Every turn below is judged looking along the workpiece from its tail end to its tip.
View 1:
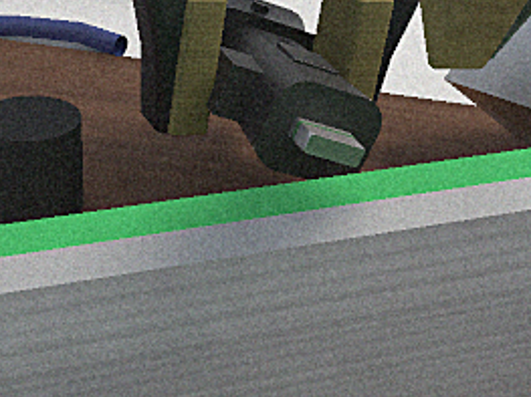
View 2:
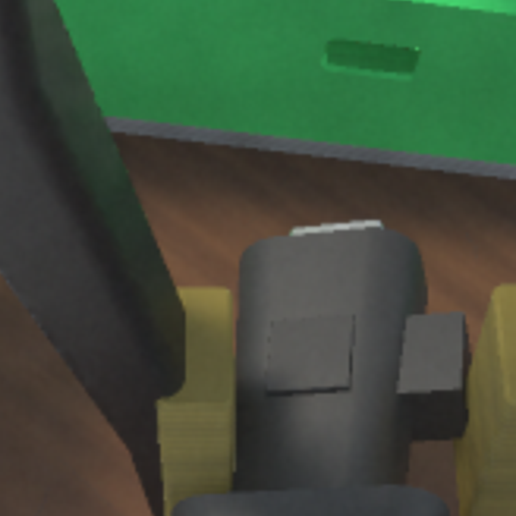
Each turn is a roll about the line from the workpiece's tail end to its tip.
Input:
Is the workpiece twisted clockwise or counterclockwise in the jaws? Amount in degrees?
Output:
counterclockwise, 16°

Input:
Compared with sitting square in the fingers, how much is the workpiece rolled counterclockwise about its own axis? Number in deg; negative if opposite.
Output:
16

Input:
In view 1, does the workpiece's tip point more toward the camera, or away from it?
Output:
toward
